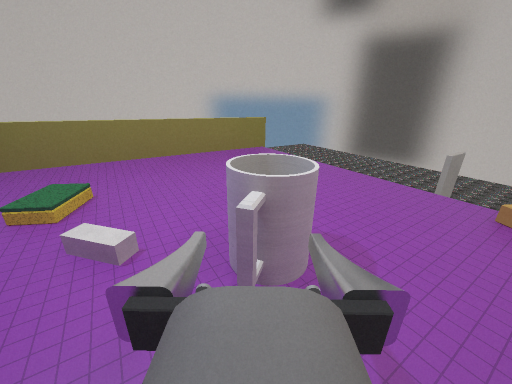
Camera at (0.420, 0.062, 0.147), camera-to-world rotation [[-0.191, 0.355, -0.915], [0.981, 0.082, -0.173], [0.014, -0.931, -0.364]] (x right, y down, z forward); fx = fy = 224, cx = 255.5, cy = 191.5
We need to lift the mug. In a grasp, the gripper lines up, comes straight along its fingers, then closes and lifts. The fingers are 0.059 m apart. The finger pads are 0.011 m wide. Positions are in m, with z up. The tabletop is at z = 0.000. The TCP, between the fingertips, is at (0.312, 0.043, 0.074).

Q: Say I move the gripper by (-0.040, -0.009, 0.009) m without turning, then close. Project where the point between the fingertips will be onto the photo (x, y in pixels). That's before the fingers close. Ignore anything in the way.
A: (255, 198)

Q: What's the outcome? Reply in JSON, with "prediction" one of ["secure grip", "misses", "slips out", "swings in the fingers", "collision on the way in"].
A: {"prediction": "secure grip"}

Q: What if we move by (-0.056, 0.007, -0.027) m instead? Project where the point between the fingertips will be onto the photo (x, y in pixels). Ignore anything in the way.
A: (277, 231)

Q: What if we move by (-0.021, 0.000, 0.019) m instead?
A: (264, 196)
